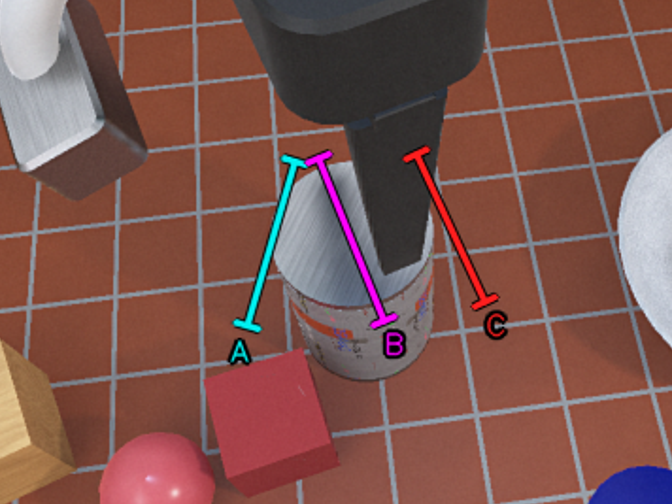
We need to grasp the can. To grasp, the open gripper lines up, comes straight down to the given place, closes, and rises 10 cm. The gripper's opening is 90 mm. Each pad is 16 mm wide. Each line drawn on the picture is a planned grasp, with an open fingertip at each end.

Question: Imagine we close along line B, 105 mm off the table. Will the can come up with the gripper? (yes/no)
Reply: yes
